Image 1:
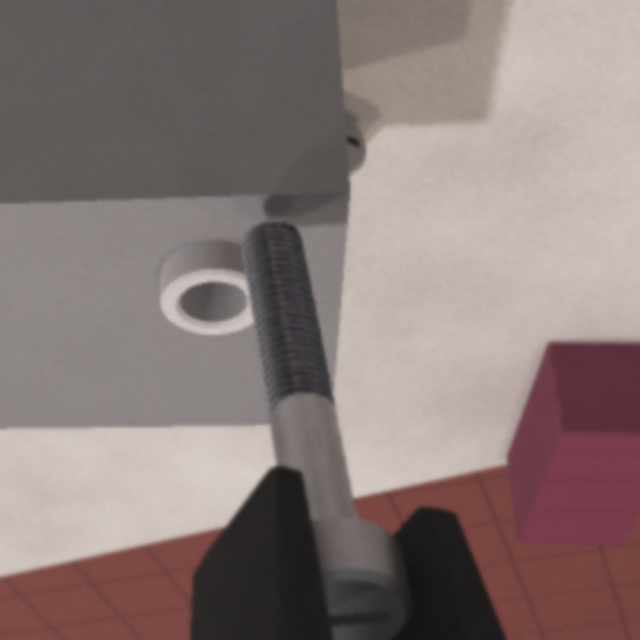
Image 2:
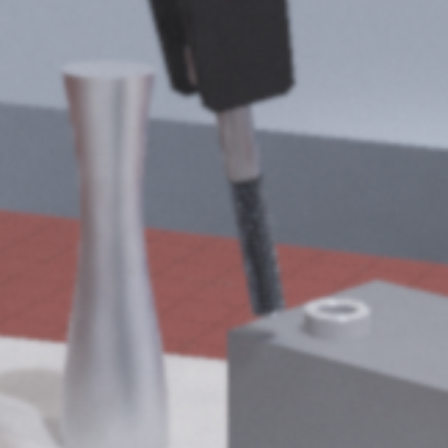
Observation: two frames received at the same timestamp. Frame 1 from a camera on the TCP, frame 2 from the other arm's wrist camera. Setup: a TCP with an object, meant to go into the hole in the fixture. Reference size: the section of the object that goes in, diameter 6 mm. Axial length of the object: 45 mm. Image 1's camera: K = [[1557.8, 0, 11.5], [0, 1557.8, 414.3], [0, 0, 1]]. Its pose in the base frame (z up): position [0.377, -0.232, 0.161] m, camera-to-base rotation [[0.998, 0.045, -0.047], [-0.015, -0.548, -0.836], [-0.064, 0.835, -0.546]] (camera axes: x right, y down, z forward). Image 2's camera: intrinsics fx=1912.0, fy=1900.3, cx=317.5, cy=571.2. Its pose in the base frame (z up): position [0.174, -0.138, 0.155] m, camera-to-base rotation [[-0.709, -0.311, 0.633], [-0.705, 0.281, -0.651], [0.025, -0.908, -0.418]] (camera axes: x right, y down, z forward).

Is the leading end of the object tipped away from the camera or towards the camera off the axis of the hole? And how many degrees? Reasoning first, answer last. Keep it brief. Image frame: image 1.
If it were straight, the object would be seen about 50° from end-on
It's seen about 41° from end-on
Its tail end leans 50 - 41 = 9° towards the camera, so its leading end points away from the camera
So: 9 deg away
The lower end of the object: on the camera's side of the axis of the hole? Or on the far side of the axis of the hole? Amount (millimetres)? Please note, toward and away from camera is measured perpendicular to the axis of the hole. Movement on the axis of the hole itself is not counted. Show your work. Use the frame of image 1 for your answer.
Image 1: leading end at x=271, y=241, hole at x=213, y=305
Image 2: leading end at x=269, y=310, hole at x=336, y=307
Let g be the gap along the axis, d the offset away from image 1's camera, and s the offset to the right in image 1
s ≈ 5.9 mm
In image 1 it looks -6.1 mm out along the axis: 0.8 g + 0.61 d - 0.01 s = -6.1
In image 2 it looks -11.2 mm across the axis (right is positive): 0.6 d - 0.8 s = -11.2
Solving: g = 0.7 mm, d = -10.8 mm
So: 10.8 mm to the camera's side
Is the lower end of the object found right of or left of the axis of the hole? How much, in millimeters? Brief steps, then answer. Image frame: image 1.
Leading end at x=271, y=241, hole at x=213, y=305
Gap along the axis ≈ 0.7 mm
Pushed straight in, it lands at x=271, y=236
Its miss has a component of 58.6 px right
Scale that way ≈ 10.02 px/mm
Offset = 58.6 / 10.02 = 5.8 mm
So: 5.8 mm right
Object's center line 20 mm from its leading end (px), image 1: x=297, y=387
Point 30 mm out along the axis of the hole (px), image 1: x=216, y=560
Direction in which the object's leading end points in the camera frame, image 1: [0.00, -0.72, 0.69]
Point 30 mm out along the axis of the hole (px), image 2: x=342, y=129
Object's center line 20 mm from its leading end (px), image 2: x=248, y=196
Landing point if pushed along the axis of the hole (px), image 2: x=268, y=314
